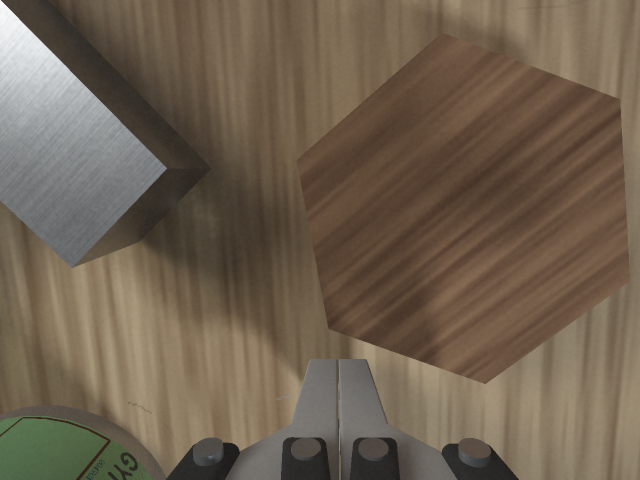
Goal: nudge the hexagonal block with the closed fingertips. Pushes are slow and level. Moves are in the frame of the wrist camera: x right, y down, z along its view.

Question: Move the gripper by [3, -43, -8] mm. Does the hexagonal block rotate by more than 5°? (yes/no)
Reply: yes

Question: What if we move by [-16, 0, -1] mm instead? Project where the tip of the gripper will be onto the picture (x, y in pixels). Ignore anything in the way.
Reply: [271, 392]
